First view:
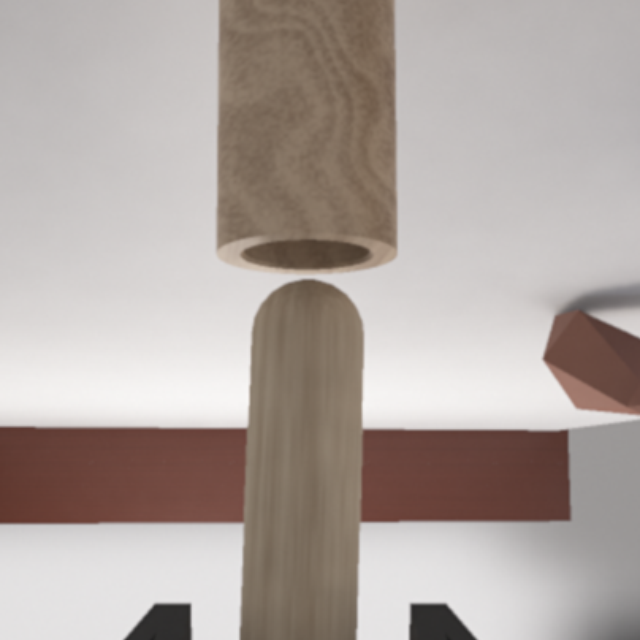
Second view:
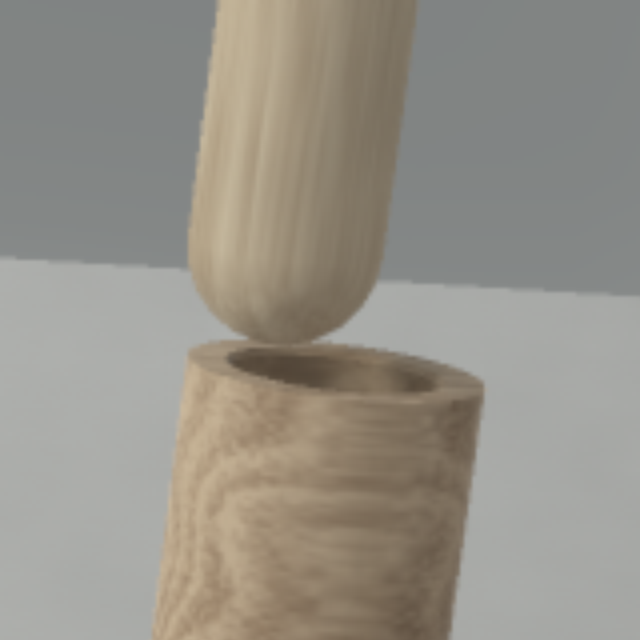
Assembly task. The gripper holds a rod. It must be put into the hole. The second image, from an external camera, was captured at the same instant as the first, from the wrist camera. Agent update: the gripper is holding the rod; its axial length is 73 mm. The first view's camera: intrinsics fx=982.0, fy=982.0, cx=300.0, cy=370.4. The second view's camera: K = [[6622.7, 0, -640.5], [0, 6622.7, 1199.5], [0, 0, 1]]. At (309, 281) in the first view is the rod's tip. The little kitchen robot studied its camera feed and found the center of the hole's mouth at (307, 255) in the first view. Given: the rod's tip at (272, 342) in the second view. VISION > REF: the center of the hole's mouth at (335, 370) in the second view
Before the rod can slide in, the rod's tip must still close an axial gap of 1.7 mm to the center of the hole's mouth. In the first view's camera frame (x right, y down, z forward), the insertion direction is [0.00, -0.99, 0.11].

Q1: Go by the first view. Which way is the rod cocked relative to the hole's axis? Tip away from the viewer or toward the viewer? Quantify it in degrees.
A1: Away, 1 degree
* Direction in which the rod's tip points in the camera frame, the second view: [-0.09, 0.95, 0.28]

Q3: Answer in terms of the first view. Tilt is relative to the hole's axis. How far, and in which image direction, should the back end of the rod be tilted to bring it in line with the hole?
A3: 2° to the right
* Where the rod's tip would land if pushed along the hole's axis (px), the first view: (309, 265)
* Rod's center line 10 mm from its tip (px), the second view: (294, 179)
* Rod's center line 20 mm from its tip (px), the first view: (303, 470)
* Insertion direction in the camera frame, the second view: [-0.09, 0.94, 0.32]

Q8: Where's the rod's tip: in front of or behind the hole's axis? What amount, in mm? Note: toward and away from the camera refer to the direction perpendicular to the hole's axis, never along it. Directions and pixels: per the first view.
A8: Behind, 4.6 mm

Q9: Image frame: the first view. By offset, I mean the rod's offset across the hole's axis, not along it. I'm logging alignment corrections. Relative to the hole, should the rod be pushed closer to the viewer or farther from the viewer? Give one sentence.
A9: It should be pushed closer to the viewer.
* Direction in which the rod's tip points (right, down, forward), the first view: [0.03, -0.99, 0.13]
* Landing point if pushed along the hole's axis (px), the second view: (269, 369)

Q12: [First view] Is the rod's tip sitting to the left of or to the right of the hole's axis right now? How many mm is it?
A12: Right, 0.3 mm

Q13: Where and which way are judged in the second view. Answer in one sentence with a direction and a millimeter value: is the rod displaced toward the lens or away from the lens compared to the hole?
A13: It is displaced 2.1 mm toward the lens.
